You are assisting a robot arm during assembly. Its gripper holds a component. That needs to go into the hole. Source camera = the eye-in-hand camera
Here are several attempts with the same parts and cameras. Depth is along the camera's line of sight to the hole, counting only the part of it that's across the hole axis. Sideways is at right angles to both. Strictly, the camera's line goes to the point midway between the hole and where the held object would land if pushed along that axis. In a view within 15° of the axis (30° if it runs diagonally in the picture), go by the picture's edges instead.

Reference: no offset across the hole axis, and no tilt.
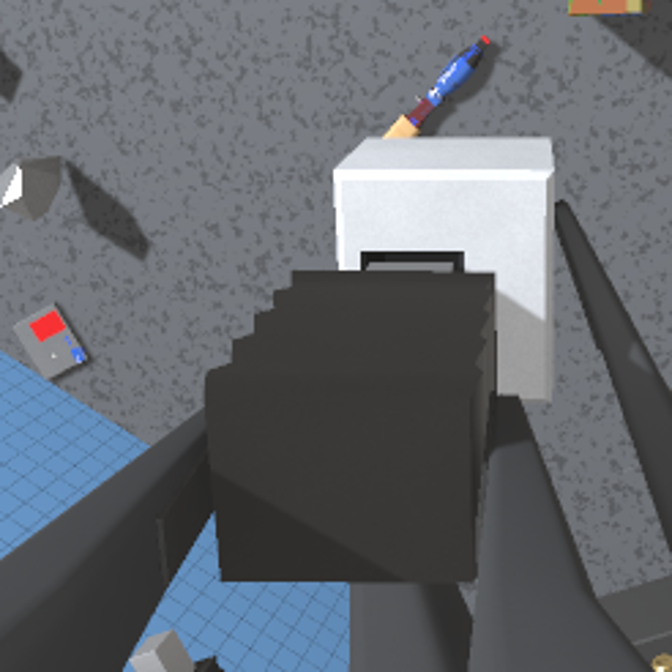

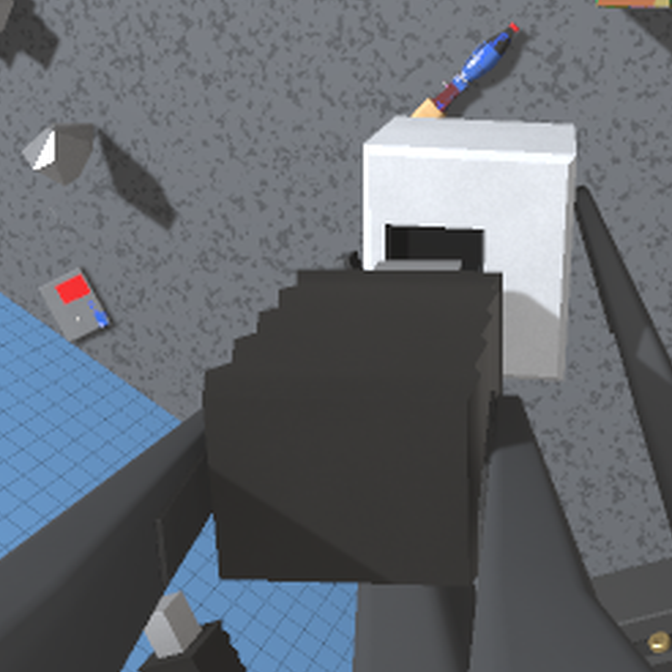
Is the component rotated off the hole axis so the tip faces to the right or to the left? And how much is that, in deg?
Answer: 0 degrees
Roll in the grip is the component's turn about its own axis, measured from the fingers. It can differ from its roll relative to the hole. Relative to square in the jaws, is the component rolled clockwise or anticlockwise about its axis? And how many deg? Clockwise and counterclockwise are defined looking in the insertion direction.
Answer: 0 degrees
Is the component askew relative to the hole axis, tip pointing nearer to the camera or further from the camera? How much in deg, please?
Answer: 0 degrees
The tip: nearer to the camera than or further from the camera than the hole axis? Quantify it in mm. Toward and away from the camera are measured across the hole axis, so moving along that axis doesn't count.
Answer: Further, 3.1 mm

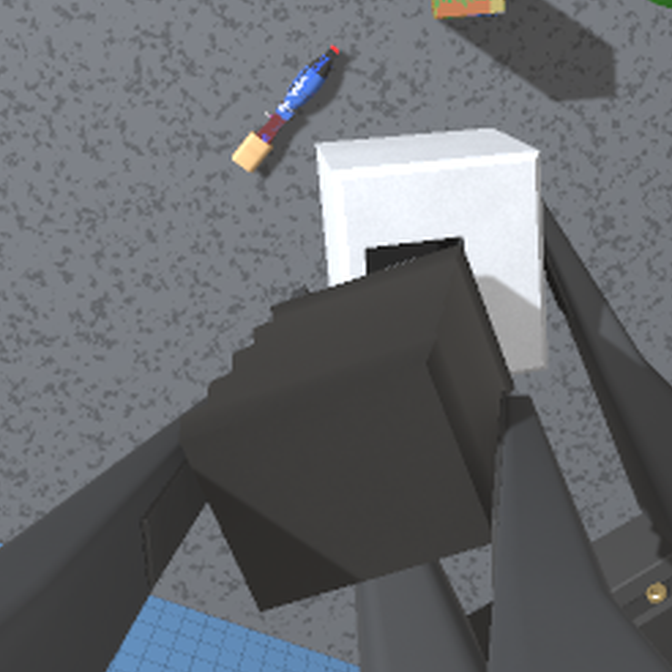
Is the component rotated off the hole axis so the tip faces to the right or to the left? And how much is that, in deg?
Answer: Right, 16 degrees
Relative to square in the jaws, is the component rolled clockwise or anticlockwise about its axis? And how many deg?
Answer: Anticlockwise, 19 degrees

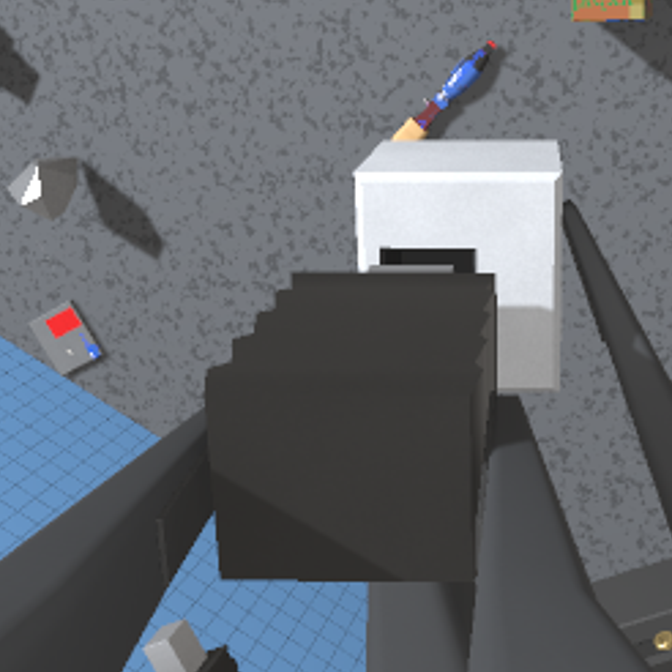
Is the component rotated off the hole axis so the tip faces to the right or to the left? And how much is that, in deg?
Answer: 0 degrees
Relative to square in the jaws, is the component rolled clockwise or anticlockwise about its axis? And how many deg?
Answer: 0 degrees
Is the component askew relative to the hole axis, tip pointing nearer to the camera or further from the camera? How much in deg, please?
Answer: Further, 1 degree
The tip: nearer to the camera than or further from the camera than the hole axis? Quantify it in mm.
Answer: Nearer, 1.2 mm

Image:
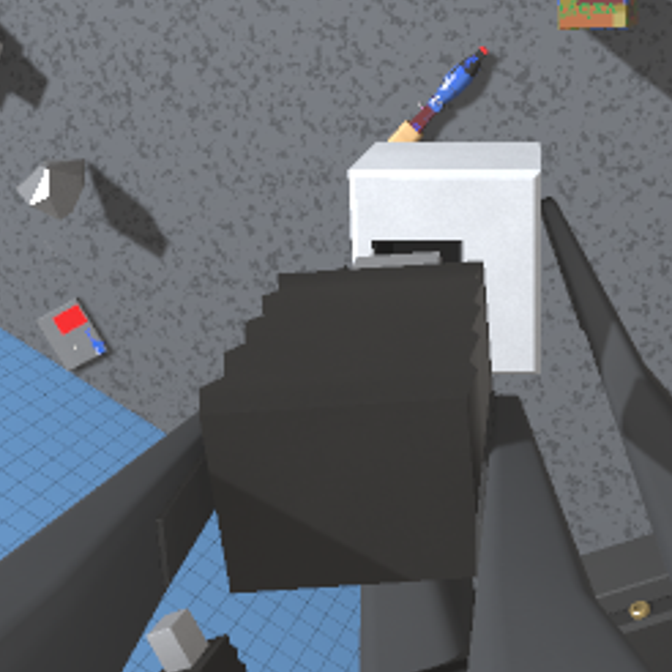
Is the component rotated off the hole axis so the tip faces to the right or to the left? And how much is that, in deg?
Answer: Left, 3 degrees
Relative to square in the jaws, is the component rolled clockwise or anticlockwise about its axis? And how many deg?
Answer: Anticlockwise, 3 degrees
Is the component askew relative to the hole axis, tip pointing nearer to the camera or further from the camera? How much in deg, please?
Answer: Nearer, 2 degrees
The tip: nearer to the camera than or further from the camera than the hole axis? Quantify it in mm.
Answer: Nearer, 6.3 mm

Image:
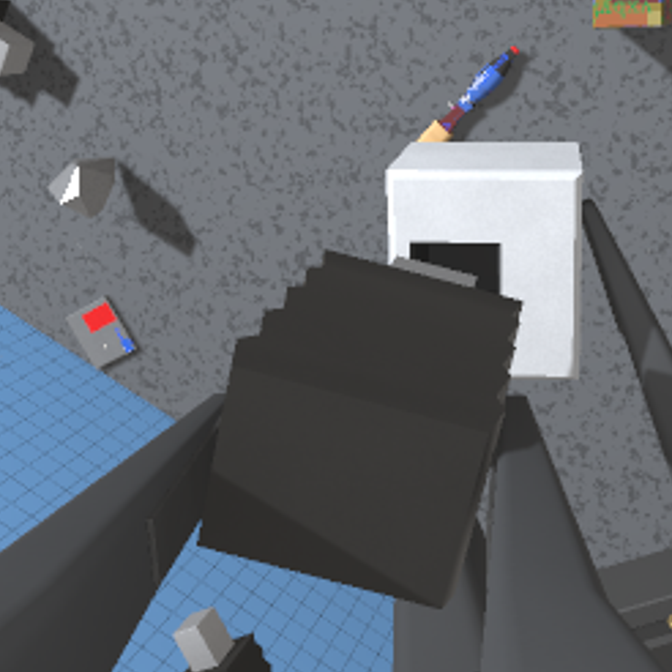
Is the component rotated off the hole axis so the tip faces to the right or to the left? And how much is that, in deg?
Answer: Right, 1 degree
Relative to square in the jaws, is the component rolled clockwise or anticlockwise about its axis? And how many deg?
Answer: Clockwise, 14 degrees
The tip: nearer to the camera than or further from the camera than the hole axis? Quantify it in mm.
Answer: Nearer, 2.6 mm
